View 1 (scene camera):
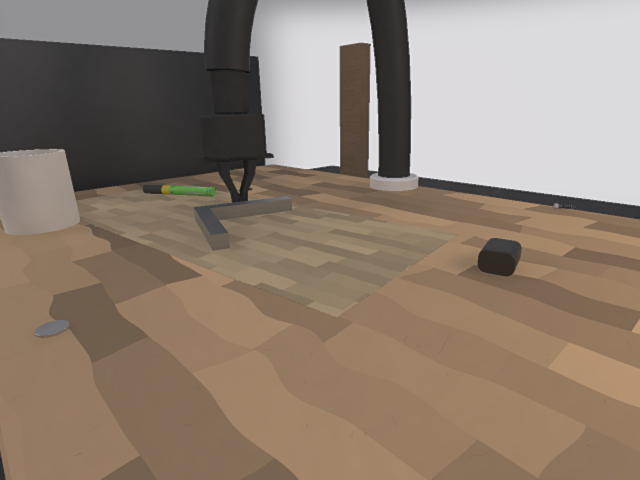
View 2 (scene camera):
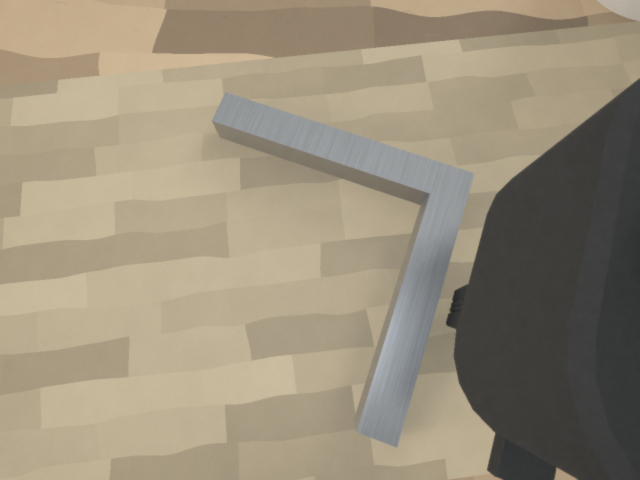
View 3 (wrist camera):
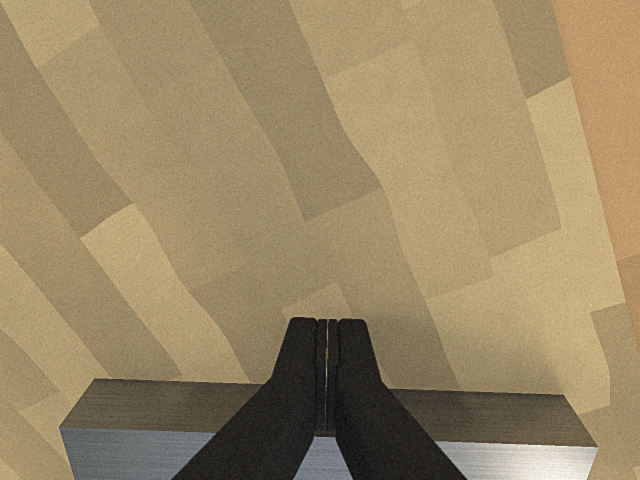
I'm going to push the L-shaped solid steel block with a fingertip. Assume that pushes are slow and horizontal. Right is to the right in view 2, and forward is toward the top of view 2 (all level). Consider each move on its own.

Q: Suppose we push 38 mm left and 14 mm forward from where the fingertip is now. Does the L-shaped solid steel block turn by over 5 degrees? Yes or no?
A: Yes

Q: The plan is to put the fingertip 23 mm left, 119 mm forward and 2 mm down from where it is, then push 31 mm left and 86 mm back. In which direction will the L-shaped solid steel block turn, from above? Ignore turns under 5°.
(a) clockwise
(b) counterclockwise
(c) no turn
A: c

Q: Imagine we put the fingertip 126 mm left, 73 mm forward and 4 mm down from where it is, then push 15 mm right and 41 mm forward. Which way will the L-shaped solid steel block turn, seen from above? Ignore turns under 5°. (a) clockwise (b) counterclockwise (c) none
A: a

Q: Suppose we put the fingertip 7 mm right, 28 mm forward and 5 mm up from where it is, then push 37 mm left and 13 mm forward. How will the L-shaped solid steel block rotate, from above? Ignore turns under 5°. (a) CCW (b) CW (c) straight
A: c
